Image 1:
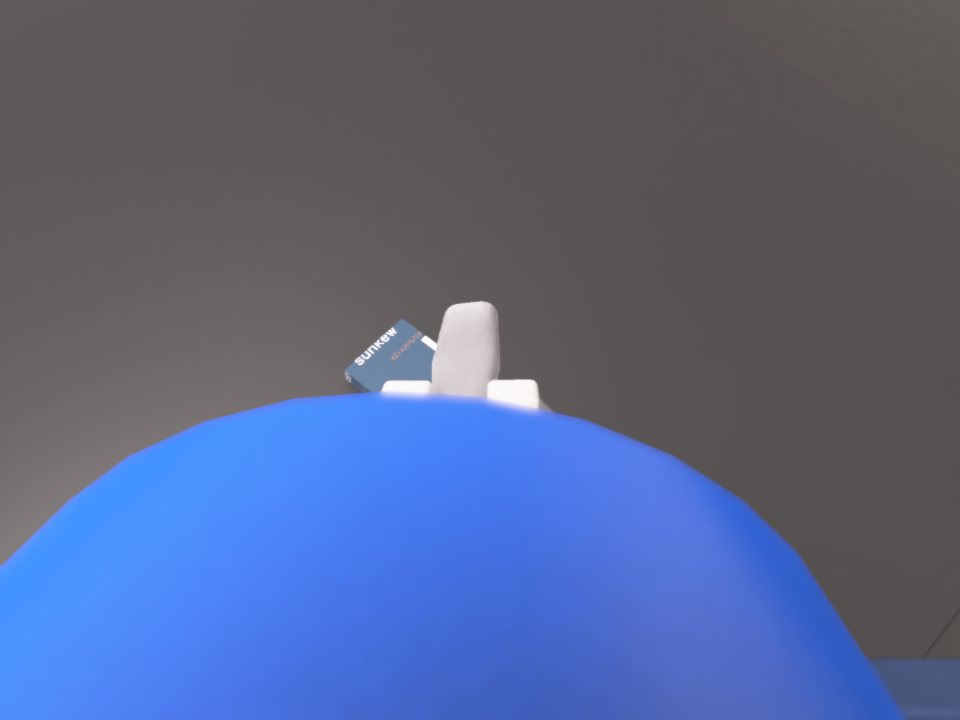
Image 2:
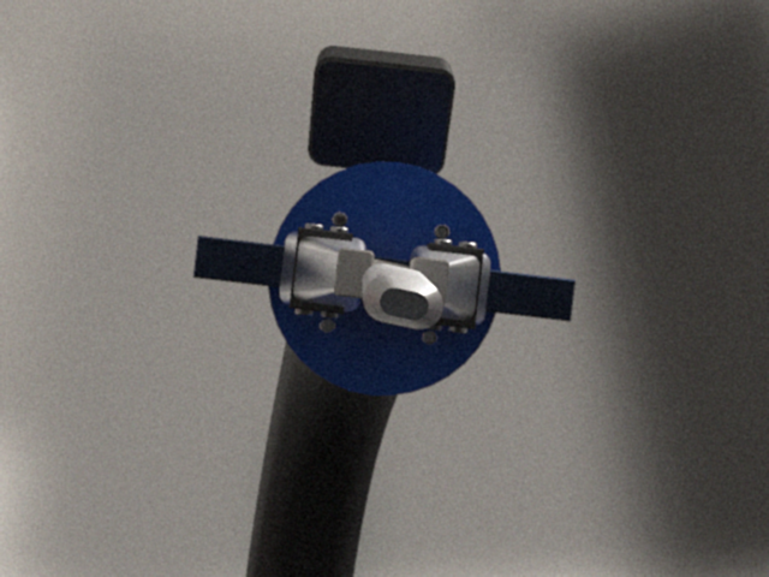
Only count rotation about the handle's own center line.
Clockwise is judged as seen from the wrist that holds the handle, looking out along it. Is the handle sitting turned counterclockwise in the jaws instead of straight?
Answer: yes
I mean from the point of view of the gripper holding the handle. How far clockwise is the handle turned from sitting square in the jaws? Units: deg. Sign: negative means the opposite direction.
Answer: -5
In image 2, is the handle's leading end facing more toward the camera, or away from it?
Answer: toward
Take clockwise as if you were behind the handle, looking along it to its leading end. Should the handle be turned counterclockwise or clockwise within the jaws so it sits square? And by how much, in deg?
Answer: clockwise, 5°
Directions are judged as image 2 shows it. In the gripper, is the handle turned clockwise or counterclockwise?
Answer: clockwise
